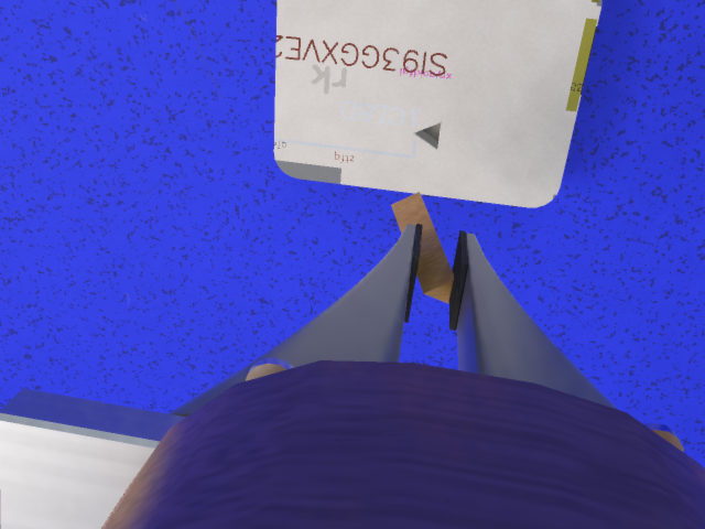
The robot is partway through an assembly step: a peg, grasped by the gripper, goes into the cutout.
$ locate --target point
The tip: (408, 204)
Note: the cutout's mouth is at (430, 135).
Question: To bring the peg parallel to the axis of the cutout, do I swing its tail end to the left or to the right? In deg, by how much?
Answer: Left, 20 degrees

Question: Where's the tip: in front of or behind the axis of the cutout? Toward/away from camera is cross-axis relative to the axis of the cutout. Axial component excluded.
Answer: Behind

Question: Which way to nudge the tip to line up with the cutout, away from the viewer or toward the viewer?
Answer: Toward

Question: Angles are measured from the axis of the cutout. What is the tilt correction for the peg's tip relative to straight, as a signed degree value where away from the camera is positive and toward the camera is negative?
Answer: +12°

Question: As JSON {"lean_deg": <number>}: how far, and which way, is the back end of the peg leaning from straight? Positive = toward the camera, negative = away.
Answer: {"lean_deg": -12}

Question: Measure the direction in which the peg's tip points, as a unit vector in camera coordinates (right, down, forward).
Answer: [-0.20, -0.68, 0.70]

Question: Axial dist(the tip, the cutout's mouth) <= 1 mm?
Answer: No

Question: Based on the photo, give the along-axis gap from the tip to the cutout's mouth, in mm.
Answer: 38 mm

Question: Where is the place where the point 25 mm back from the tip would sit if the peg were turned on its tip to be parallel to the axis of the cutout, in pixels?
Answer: (399, 256)

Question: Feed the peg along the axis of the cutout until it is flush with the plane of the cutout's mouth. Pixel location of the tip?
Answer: (418, 144)

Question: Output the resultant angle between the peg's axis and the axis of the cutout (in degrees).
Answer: 23 degrees
